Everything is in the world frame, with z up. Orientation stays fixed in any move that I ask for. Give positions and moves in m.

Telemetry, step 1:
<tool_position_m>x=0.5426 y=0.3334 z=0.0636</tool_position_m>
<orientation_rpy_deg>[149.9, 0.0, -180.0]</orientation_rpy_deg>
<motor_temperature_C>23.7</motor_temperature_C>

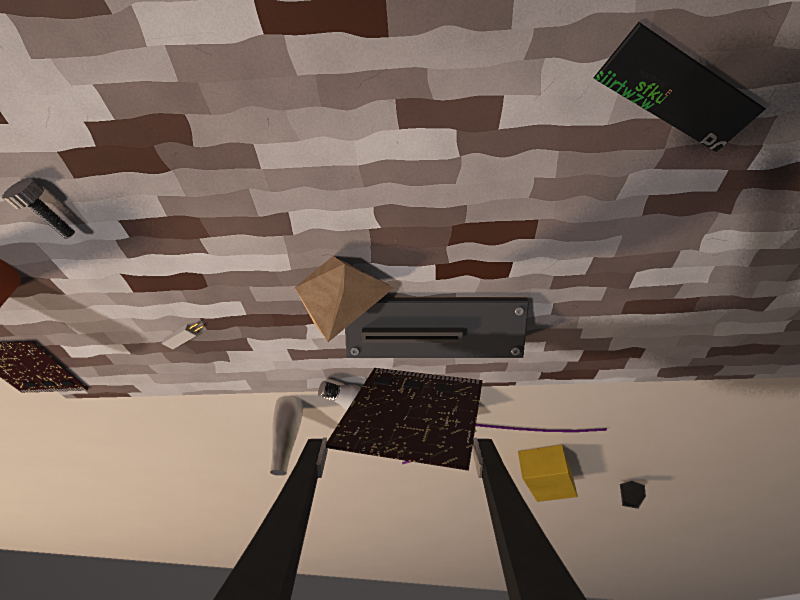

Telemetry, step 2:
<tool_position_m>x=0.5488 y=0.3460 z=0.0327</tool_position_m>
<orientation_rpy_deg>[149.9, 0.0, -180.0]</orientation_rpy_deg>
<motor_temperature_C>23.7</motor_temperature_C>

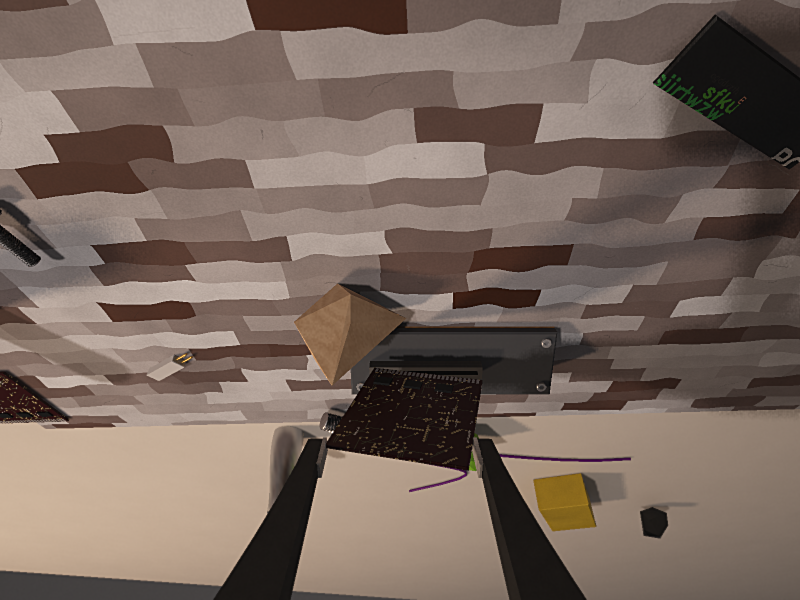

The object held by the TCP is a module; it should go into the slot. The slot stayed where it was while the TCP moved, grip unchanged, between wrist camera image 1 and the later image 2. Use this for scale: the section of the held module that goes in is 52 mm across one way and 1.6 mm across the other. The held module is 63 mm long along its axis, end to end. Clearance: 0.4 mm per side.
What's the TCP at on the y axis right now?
0.3460
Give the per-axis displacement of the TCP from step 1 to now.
x=0.0062 y=0.0126 z=-0.0309
